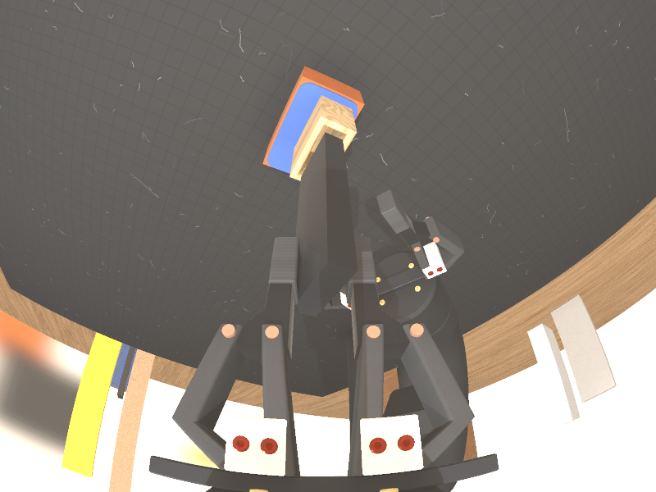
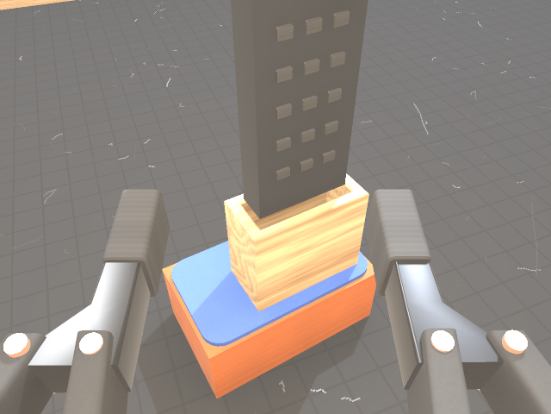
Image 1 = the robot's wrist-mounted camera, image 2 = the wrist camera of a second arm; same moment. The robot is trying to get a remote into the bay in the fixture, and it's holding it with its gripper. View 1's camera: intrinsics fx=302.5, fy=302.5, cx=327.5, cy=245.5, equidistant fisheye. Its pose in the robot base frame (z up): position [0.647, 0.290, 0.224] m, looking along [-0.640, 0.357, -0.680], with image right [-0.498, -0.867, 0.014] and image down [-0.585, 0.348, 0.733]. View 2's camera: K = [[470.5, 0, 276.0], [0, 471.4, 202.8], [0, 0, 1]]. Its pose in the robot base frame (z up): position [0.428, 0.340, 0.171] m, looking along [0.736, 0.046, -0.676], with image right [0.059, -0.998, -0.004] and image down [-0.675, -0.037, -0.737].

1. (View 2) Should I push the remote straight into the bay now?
Yes. It's lined up and straight, so slide it straight in.

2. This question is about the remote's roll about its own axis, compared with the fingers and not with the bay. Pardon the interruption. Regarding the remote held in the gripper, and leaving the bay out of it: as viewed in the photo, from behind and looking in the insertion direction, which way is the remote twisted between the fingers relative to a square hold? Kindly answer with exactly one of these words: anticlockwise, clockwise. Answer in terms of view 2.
clockwise

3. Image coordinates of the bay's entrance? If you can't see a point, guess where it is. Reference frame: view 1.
(321, 155)

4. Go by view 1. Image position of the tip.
(321, 158)

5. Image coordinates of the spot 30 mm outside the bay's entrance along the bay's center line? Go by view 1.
(321, 181)

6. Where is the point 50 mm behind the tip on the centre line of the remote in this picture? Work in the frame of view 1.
(320, 208)

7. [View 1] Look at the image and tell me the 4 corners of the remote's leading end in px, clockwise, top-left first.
(325, 132), (342, 139), (317, 183), (300, 177)

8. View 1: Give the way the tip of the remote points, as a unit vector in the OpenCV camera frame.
[-0.02, -0.73, 0.68]

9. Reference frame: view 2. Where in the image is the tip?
(295, 191)

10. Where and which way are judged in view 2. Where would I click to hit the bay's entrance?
(297, 196)

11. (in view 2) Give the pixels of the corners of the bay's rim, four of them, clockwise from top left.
(240, 203), (329, 169), (352, 190), (260, 228)

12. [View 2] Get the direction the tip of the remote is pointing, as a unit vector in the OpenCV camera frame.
[0.00, 0.74, 0.68]

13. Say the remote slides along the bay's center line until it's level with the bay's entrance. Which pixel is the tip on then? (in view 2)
(295, 197)

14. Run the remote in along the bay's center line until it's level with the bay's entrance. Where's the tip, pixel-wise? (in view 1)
(321, 156)
